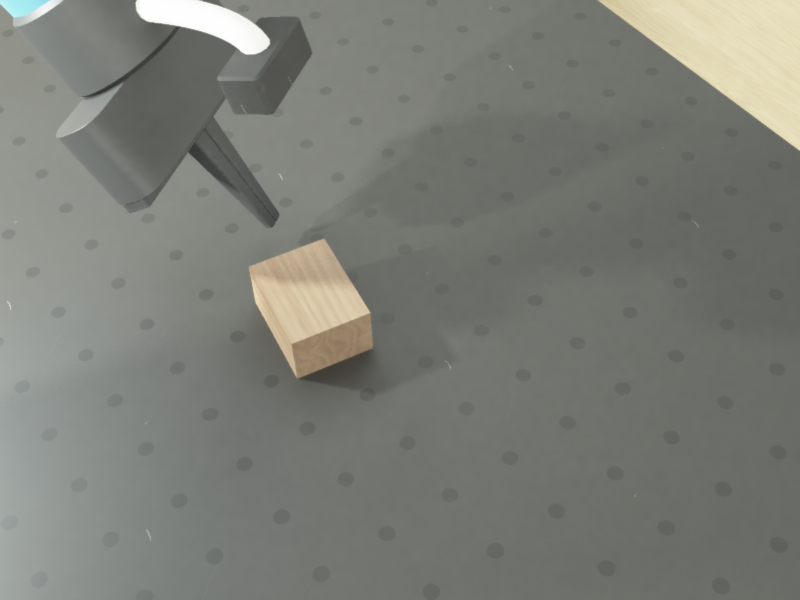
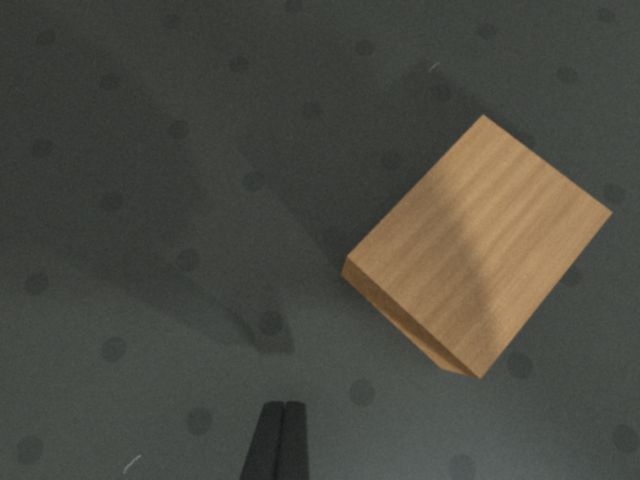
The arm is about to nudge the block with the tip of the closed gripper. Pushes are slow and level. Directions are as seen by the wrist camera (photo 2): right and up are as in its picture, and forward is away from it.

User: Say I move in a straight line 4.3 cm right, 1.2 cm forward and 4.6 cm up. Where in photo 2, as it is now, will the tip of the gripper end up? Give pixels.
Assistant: [421, 246]

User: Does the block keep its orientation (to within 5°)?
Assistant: No
